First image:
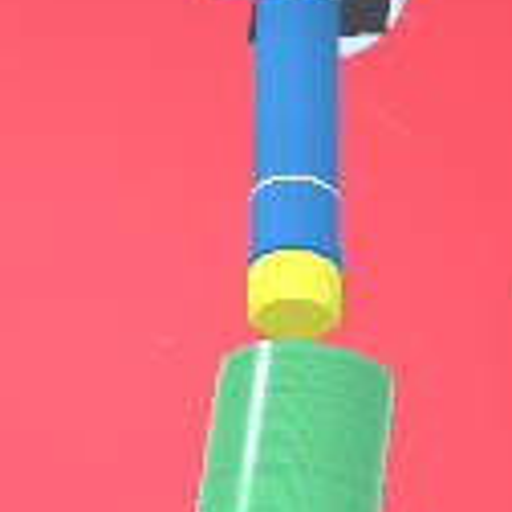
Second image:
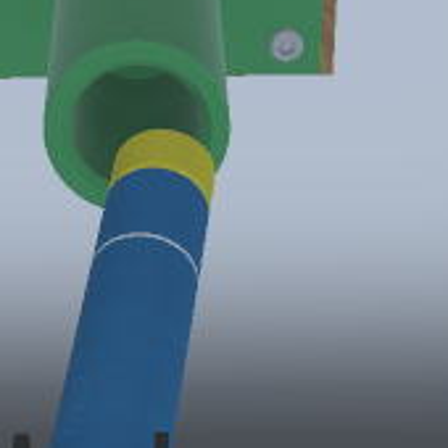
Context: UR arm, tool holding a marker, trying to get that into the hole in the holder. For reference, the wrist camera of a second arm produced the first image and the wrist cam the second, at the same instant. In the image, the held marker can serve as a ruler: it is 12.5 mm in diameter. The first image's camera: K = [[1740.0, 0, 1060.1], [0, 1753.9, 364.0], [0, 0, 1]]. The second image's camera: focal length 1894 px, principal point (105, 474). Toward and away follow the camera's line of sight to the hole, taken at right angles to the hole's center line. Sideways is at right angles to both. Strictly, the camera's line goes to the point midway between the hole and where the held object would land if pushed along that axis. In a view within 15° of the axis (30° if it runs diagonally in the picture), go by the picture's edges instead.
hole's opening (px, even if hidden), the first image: (308, 373)
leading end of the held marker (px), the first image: (294, 319)
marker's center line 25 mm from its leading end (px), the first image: (295, 185)
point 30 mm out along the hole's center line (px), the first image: (333, 193)
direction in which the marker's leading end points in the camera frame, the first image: [0.22, 0.83, -0.52]
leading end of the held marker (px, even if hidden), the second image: (165, 167)
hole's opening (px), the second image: (136, 131)
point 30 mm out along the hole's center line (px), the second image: (135, 245)
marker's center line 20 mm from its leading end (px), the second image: (145, 269)
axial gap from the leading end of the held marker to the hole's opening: 7.1 mm
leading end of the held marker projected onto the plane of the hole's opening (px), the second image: (164, 142)
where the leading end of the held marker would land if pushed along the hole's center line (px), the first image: (287, 364)
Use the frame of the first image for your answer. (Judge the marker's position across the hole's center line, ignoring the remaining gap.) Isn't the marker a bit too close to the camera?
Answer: Yes
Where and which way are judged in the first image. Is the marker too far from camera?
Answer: No
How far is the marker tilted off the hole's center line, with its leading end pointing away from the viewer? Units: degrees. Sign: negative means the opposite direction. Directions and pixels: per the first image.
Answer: -11
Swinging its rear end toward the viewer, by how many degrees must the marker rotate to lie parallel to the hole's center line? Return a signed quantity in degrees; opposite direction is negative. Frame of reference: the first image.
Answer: 11
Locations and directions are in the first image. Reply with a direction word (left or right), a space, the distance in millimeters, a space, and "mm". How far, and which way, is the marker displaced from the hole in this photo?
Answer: left 2.9 mm
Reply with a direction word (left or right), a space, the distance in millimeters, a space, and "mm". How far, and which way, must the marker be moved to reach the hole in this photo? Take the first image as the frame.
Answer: right 2.9 mm
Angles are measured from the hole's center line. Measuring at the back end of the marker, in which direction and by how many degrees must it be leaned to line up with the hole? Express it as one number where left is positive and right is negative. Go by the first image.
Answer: -6°
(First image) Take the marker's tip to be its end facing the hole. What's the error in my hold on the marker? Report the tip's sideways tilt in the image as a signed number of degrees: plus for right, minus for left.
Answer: 6°
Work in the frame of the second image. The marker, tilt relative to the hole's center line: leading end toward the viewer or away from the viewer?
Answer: toward
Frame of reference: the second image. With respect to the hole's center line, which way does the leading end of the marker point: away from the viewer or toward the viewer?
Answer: toward
